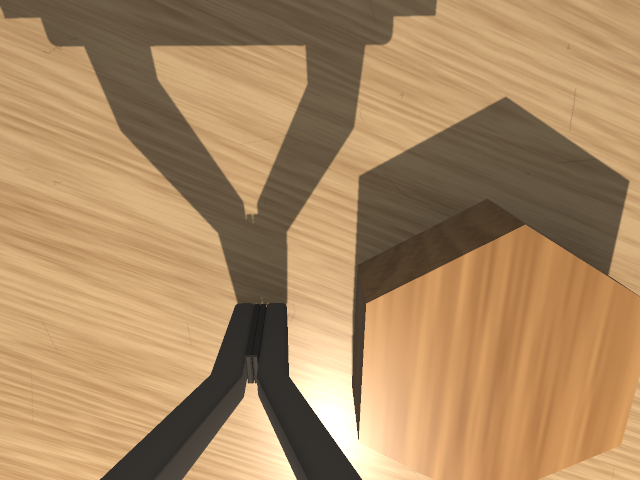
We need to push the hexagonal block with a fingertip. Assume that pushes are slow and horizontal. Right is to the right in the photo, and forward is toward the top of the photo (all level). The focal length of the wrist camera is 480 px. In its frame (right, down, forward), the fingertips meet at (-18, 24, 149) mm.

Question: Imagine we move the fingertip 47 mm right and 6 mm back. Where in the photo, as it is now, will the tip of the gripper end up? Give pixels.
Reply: (411, 331)

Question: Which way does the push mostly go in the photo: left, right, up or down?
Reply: right

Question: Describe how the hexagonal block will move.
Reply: It slides along with almost no turn.
